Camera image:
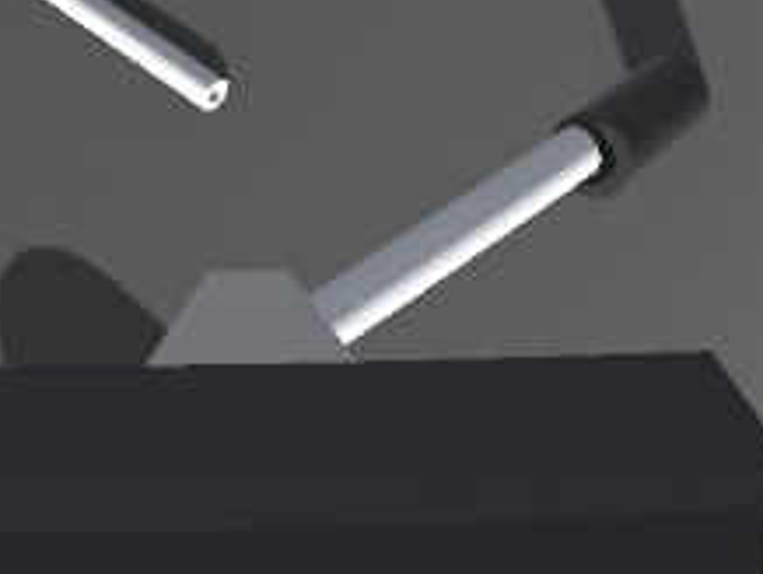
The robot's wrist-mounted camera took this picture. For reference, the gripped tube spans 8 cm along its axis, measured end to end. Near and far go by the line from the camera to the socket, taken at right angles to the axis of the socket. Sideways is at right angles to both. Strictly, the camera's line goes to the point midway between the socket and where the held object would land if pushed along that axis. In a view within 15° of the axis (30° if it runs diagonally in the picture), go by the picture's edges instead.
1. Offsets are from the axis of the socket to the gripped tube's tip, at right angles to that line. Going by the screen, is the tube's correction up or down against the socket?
The correction is down on the screen.
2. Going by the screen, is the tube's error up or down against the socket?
The error is up on the screen.
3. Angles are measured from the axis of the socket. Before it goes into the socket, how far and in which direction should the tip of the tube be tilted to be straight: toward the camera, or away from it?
13° away from the camera
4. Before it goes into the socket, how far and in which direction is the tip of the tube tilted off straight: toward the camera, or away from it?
13° toward the camera
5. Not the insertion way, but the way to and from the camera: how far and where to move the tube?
1 mm farther from the camera
